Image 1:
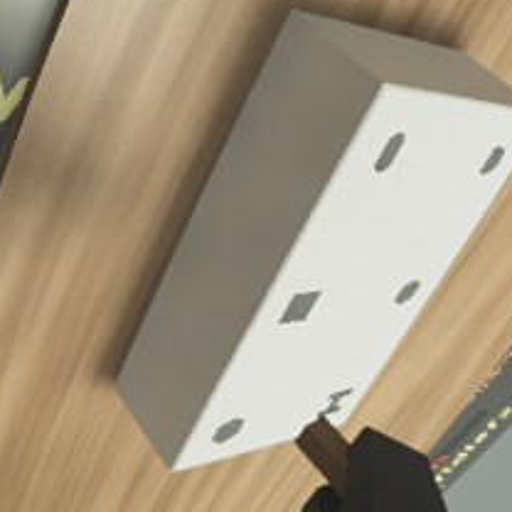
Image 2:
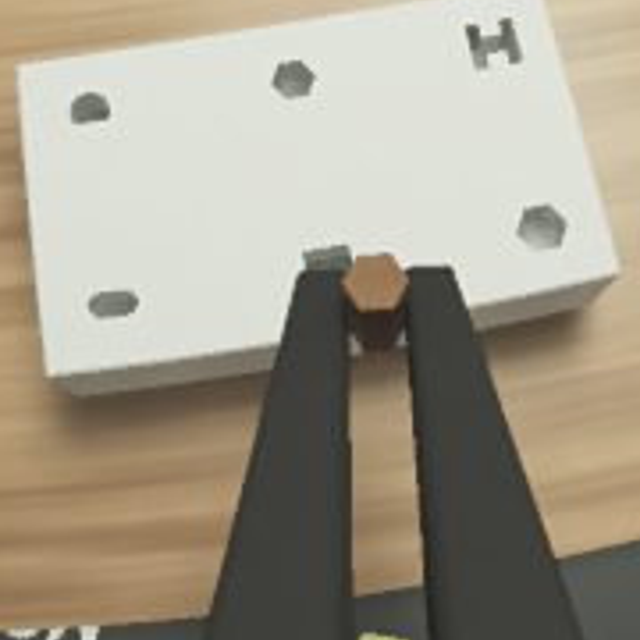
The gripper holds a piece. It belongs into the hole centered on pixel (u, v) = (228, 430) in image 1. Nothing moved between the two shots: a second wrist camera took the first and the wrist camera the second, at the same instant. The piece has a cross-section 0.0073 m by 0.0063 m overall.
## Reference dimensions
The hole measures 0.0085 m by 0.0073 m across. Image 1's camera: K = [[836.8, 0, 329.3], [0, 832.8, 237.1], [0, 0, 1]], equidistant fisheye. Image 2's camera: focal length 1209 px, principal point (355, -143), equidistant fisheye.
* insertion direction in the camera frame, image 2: [-0.01, 0.54, 0.84]
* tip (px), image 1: (311, 431)
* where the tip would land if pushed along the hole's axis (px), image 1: (230, 332)
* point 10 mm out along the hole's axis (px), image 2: (552, 210)

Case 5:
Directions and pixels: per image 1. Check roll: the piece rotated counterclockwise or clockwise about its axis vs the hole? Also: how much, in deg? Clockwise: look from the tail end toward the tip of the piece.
clockwise, 8.9°

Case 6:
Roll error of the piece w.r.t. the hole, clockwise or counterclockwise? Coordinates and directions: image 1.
clockwise

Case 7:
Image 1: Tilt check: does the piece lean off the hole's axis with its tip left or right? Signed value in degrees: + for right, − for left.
-1.6
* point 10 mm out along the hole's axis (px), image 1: (256, 468)
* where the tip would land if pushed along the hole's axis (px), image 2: (372, 356)
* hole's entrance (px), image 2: (542, 227)
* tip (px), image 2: (377, 329)
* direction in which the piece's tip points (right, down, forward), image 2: [0.02, 0.53, 0.85]
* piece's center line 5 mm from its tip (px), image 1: (331, 453)

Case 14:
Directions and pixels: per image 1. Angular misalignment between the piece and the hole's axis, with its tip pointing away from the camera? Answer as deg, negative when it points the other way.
1.4
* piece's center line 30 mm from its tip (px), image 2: (375, 282)

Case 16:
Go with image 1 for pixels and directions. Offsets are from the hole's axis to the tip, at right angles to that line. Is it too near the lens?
Yes

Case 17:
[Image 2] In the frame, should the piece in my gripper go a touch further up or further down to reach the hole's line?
up

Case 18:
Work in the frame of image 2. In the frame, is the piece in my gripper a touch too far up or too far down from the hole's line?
down
